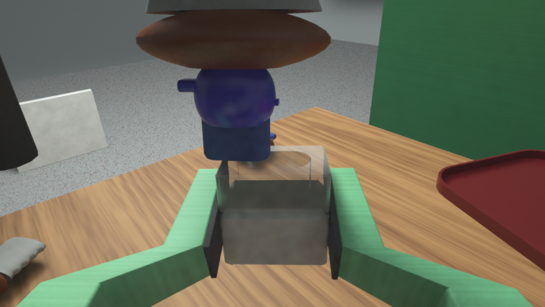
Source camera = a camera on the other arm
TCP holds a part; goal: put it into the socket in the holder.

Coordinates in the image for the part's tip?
(237, 156)
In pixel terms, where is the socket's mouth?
(274, 158)
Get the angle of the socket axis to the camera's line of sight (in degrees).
65°
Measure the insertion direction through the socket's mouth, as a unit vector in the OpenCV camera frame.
[0.03, 0.91, 0.40]
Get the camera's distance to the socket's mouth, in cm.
7.2 cm
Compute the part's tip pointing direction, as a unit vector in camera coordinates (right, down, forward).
[0.00, 0.95, 0.31]
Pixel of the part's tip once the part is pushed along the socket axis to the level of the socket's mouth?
(237, 158)
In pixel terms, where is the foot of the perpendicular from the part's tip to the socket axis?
(273, 156)
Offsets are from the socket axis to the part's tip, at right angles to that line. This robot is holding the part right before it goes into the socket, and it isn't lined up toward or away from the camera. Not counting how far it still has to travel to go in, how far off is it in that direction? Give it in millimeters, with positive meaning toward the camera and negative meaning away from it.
-1.4 mm
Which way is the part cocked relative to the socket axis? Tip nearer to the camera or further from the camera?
nearer
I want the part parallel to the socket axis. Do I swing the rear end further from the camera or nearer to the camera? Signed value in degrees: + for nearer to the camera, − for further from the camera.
6
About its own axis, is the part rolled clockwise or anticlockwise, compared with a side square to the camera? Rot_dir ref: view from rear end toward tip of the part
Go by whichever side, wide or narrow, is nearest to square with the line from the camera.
clockwise
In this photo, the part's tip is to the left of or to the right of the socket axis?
left
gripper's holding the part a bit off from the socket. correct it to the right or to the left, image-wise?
to the right
